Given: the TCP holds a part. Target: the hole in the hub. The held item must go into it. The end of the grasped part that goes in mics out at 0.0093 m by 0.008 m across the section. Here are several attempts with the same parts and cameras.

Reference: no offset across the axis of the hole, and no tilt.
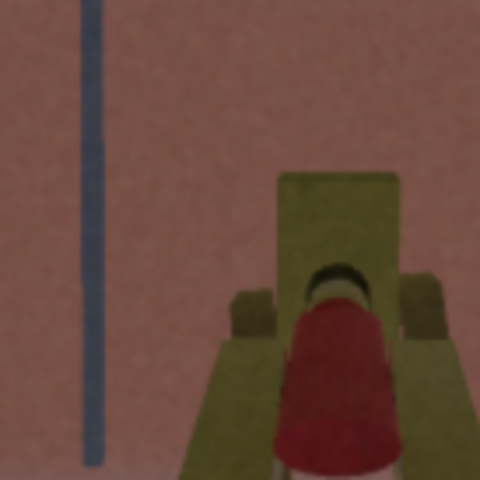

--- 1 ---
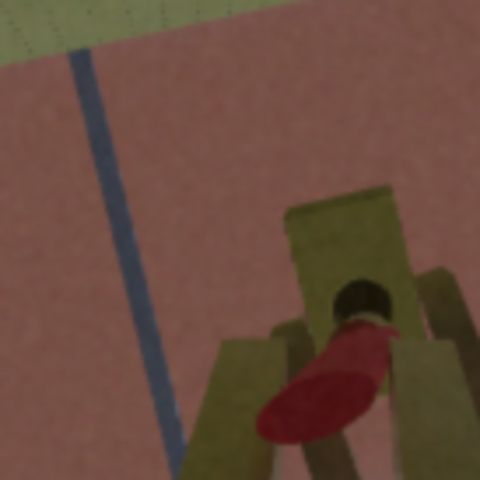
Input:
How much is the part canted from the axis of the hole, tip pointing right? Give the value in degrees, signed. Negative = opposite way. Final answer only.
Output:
4
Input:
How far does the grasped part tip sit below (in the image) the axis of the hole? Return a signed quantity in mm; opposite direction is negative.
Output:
0
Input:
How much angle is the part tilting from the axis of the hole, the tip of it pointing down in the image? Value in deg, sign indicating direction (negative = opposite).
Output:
6
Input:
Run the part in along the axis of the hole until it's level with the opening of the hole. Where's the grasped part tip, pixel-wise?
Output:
[362, 309]
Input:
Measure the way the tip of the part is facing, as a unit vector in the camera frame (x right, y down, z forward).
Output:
[0.06, -0.06, 1.00]

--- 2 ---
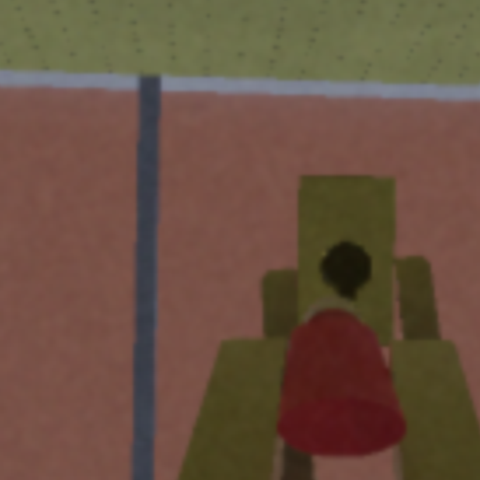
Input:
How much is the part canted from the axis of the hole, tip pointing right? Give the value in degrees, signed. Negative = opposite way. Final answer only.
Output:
-3
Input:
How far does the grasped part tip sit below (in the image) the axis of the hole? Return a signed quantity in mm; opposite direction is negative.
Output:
5
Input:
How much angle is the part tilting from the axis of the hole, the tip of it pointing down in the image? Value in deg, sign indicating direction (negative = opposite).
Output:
-2
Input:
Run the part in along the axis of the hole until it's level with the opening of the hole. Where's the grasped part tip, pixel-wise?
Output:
[347, 294]
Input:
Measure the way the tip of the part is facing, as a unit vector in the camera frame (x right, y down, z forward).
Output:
[-0.03, -0.11, 0.99]

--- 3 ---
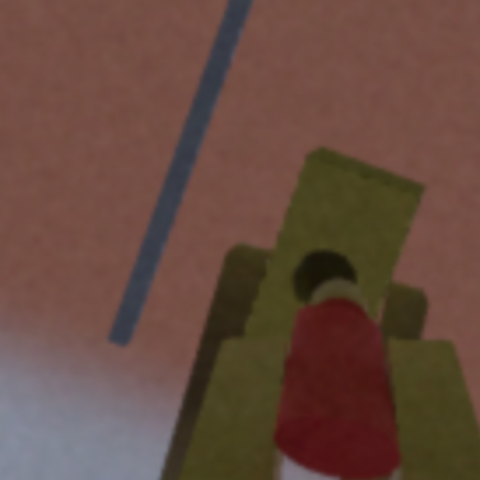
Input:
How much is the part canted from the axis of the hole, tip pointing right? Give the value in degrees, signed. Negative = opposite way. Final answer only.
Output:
-6
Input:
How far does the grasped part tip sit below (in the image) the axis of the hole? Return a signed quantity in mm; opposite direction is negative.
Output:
1
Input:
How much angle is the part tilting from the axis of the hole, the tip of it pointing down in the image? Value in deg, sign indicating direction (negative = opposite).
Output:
1
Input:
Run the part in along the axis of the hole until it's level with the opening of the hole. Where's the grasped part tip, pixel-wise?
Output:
[348, 290]
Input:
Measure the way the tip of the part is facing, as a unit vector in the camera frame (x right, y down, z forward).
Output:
[-0.01, -0.17, 0.99]

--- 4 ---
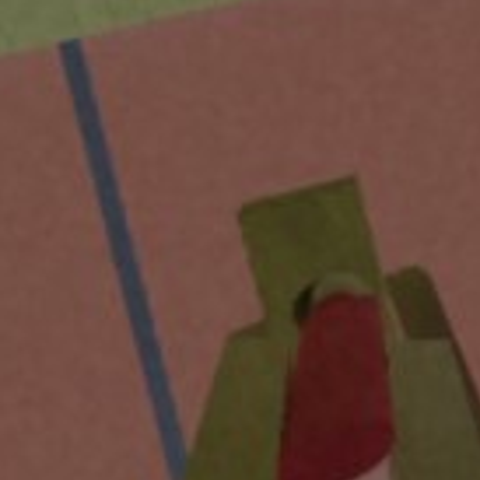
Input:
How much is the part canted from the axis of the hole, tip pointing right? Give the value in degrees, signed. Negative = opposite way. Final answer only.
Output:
0
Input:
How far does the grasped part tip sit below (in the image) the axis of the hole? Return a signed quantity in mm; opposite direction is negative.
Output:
-3
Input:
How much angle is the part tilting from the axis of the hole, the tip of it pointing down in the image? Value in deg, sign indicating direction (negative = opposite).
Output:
-1
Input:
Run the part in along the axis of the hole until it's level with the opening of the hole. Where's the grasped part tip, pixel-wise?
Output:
[341, 293]
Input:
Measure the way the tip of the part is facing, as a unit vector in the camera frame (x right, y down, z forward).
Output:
[0.00, -0.19, 0.98]

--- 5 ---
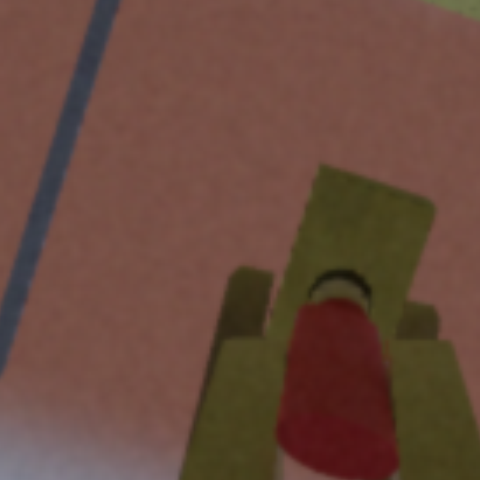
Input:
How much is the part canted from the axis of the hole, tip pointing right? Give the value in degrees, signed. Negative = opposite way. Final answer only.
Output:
0
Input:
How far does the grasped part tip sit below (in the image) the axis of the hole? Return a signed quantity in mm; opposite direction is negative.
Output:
0
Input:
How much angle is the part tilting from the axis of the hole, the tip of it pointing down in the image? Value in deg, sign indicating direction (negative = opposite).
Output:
0
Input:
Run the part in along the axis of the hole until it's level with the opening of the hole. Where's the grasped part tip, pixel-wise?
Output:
[338, 299]
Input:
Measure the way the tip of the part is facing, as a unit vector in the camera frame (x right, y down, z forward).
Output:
[-0.01, -0.17, 0.99]
